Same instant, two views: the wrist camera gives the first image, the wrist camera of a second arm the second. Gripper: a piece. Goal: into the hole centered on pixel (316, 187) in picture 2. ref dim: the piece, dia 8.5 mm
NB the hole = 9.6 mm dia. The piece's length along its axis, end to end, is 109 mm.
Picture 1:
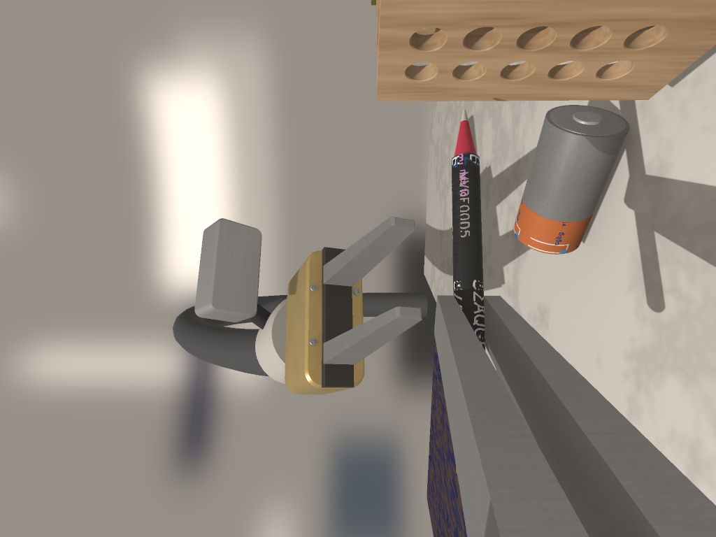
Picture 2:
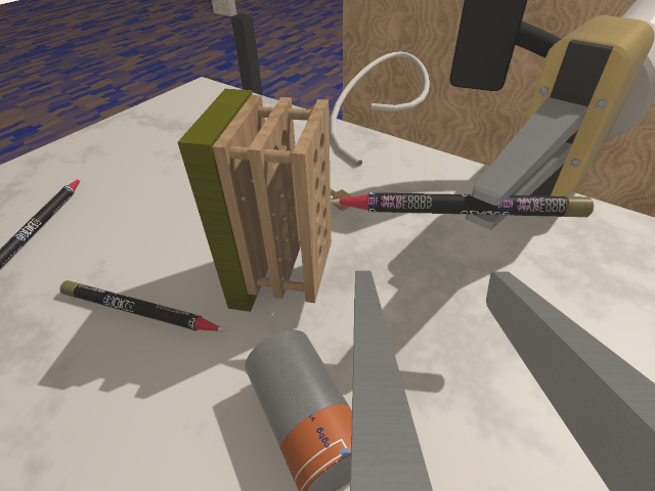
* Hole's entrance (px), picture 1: (469, 71)
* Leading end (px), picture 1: (464, 110)
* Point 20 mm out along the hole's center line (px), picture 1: (471, 134)
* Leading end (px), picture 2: (329, 201)
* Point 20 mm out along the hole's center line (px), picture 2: (359, 192)
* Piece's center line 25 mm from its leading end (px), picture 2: (386, 202)
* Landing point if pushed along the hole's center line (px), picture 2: (312, 199)
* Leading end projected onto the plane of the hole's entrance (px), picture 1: (463, 88)
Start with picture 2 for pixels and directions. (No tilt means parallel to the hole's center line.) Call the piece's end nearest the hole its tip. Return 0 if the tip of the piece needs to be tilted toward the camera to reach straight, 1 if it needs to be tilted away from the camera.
1
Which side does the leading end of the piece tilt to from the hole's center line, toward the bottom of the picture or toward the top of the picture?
Down
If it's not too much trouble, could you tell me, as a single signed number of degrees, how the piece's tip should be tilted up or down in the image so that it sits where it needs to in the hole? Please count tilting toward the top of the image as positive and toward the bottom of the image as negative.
+4.4°
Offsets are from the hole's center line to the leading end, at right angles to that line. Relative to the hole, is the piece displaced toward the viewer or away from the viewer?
Toward the viewer
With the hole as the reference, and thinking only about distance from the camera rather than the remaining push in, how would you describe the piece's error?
Closer to the camera than the target
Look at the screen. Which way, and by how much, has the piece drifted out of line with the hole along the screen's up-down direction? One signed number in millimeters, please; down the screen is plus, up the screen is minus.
+5.5 mm
